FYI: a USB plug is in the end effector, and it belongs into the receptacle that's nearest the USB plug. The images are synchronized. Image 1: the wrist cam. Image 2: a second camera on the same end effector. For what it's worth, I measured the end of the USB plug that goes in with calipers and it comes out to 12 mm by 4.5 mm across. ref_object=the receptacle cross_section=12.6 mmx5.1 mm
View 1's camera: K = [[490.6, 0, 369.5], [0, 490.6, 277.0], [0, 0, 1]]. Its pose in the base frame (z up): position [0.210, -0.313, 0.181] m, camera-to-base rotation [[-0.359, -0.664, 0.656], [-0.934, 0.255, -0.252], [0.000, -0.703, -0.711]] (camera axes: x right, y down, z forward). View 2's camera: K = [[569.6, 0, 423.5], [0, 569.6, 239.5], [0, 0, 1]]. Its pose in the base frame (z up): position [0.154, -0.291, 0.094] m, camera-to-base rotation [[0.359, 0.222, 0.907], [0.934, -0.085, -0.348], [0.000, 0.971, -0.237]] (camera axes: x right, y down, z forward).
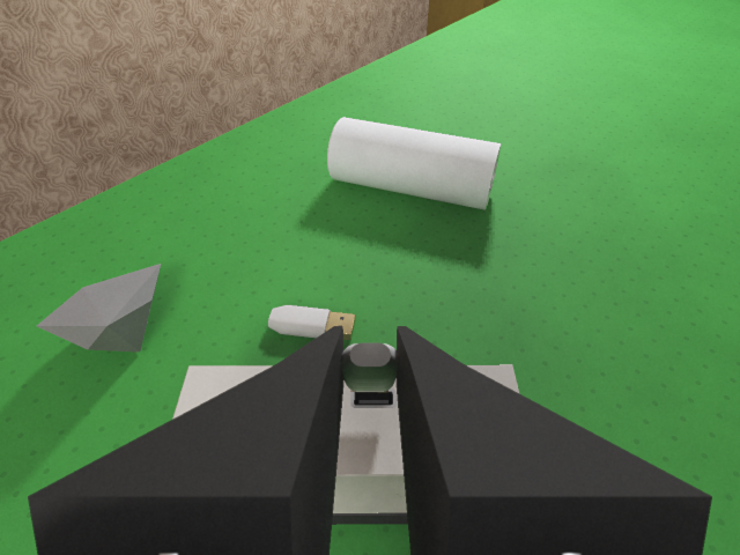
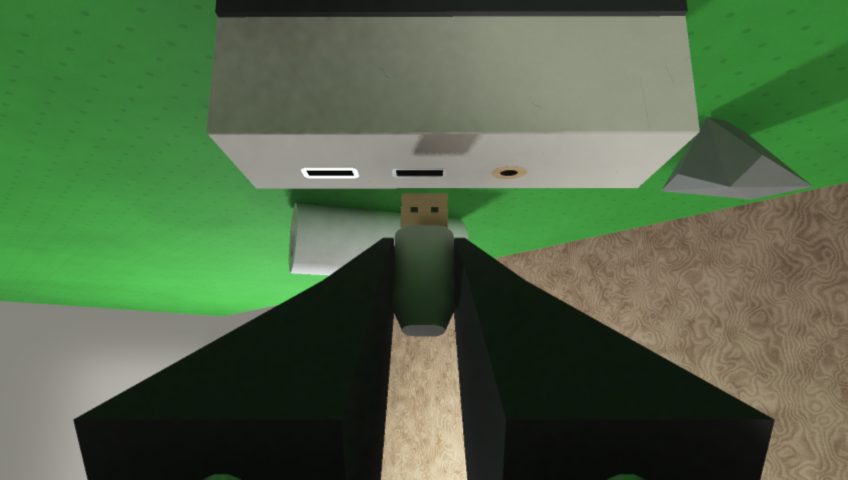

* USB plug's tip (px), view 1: (369, 385)
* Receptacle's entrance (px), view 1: (373, 398)
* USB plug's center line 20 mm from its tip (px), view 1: (369, 371)
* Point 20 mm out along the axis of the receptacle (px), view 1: (373, 362)
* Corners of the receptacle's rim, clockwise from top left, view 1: (354, 391), (392, 391), (393, 405), (354, 405)
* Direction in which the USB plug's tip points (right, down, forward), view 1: [-0.01, 0.39, 0.92]
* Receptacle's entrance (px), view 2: (419, 173)
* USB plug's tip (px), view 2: (424, 198)
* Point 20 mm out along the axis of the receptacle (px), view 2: (419, 245)
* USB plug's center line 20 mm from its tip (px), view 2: (424, 261)
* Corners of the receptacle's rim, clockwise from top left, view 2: (395, 169), (443, 169), (442, 176), (396, 176)
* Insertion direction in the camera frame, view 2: [0.00, -0.97, 0.24]
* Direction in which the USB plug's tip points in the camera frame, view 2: [0.01, -0.82, 0.58]
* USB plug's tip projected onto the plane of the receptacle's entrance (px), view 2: (424, 173)
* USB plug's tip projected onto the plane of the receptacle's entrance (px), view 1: (369, 396)
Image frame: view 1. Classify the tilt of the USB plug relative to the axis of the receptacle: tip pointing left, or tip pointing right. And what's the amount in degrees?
0°
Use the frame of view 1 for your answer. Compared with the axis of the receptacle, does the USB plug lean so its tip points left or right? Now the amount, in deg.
0°
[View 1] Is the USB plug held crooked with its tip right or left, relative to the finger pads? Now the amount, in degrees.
0°
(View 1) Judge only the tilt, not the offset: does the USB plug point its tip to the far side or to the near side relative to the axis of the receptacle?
Far side
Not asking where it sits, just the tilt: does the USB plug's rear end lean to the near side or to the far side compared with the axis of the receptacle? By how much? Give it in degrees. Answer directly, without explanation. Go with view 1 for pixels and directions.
Near side, 22°
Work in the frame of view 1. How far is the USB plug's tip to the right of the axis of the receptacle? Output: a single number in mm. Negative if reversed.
-1
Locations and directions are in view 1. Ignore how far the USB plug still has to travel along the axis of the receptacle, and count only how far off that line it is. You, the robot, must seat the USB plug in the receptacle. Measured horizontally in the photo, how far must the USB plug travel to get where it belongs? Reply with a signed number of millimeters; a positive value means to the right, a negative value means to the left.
+1 mm
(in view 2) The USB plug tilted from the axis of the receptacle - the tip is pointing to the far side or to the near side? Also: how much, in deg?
Far side, 22°
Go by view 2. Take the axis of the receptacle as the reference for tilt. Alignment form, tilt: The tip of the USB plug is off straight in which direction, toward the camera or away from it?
The tip is off straight by 22° away from the camera.
